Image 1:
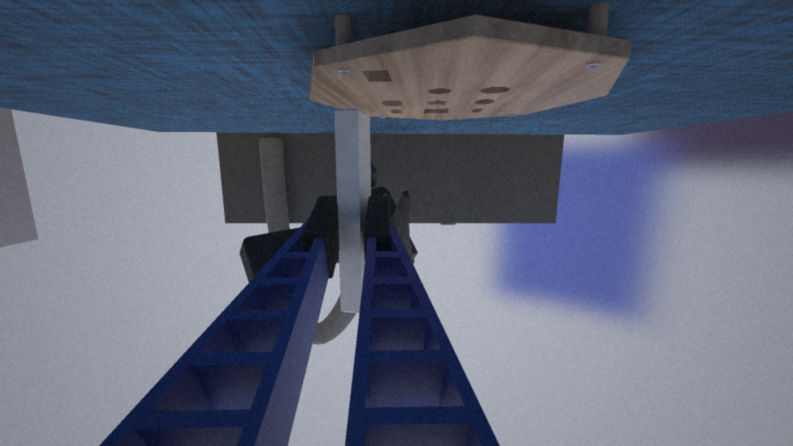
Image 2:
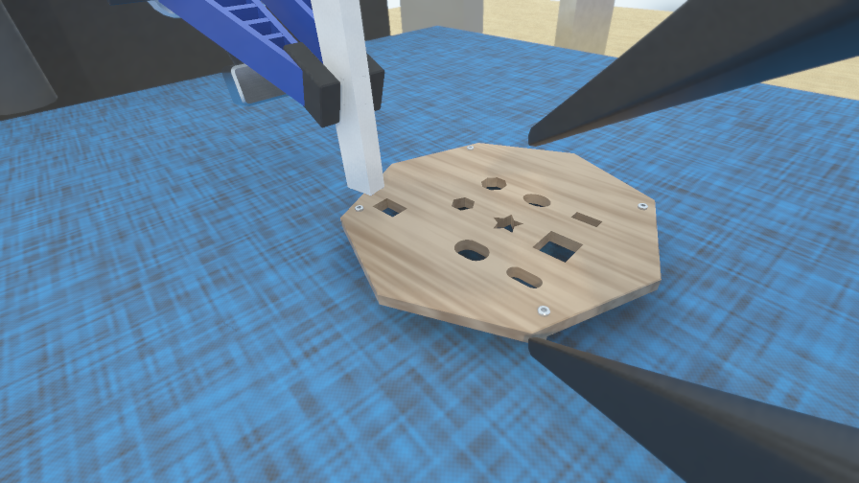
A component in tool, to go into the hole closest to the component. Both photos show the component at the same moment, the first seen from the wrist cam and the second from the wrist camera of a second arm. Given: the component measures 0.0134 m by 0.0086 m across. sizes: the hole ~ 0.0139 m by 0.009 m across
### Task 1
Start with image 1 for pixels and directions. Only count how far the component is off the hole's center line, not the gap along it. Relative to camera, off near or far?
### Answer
Near
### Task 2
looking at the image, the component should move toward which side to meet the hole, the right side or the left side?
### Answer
the right side
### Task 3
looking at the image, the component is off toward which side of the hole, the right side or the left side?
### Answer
the left side
